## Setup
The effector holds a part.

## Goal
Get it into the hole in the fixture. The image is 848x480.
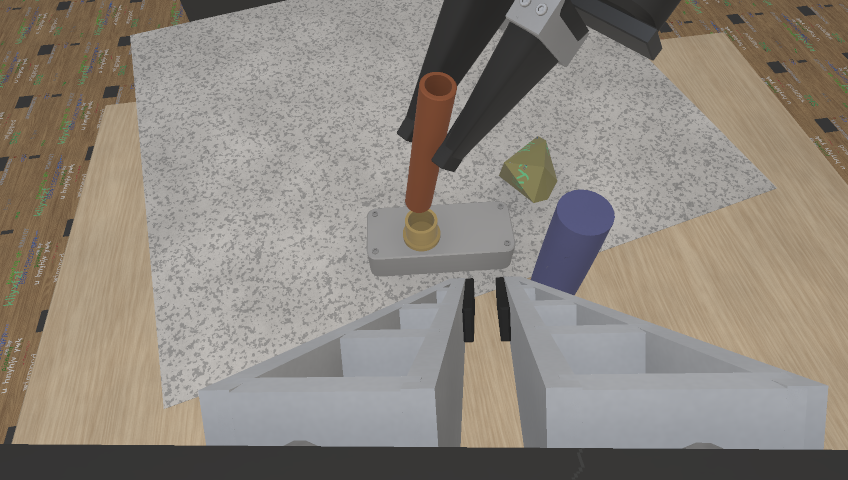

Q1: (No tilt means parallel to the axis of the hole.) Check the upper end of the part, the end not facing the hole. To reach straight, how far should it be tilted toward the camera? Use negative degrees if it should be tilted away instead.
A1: -7°

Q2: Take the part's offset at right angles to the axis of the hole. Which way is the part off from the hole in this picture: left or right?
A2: left

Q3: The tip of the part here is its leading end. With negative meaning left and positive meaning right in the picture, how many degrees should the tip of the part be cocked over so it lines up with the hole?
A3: 6°

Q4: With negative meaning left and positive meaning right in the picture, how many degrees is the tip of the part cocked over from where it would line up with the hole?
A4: -6°

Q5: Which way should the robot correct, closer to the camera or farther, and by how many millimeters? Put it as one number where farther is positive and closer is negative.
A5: -1.3 mm

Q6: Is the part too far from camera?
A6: Yes
